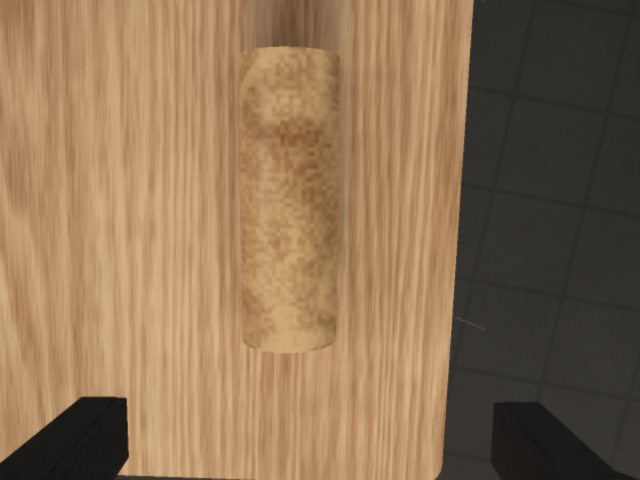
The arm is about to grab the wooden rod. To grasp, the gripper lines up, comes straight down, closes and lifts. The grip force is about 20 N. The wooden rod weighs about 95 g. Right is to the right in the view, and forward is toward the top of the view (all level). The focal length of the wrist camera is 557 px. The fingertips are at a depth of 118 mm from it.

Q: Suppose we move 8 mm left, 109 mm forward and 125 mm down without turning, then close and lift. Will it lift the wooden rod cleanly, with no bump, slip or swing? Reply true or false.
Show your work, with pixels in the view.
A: Open fingertips: (200, 33) and (389, 36)
Their height above the table: 20 mm
Way in: clear.
Between the pads: nothing. They close 2 mm to the side of it.
Answer: false

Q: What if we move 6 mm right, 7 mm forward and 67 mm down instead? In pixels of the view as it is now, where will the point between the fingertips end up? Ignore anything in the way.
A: (331, 314)

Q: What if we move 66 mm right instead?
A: (621, 429)
